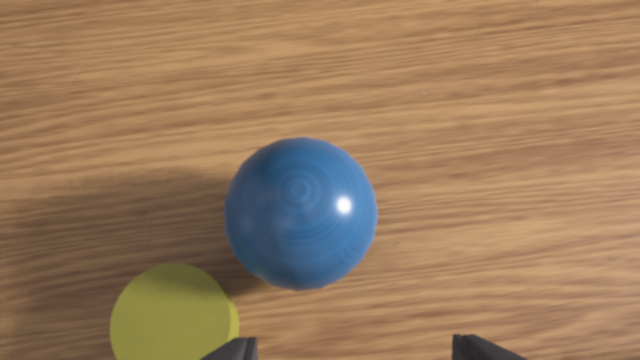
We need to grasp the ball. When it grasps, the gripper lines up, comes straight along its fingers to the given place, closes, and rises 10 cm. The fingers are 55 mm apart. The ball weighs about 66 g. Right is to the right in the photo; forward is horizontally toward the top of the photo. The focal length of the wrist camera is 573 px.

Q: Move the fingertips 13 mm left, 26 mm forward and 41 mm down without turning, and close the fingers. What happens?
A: A finger catches its edge, and pushes it aside.

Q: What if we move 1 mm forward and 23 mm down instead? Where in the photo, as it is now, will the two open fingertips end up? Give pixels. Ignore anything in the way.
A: [265, 358] and [435, 355]

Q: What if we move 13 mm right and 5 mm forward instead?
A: [303, 341] and [494, 339]
